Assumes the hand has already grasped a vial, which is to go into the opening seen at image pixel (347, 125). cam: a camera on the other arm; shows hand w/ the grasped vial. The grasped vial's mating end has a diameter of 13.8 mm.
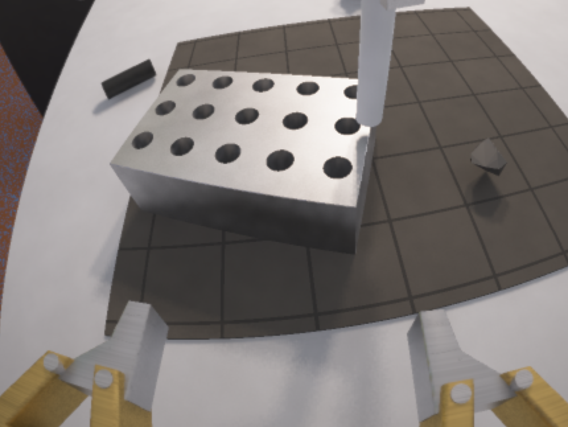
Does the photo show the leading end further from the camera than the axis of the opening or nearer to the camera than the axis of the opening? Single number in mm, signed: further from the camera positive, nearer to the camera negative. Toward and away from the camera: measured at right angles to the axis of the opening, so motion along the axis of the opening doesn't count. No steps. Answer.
-2
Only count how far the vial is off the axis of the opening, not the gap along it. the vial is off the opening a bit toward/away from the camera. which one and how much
toward, 2 mm
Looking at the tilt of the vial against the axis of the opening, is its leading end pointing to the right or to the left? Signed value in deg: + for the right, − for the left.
-3
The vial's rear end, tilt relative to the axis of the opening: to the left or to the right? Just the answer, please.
Right
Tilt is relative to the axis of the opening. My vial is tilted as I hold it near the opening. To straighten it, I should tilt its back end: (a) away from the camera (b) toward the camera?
a
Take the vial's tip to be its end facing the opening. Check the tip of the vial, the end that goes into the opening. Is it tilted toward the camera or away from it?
Away from it
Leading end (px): (368, 118)
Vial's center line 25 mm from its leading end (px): (372, 82)
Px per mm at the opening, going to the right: 1.9
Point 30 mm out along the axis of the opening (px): (345, 81)
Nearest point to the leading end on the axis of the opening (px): (347, 115)
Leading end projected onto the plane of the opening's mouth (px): (368, 128)
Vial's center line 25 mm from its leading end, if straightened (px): (369, 79)
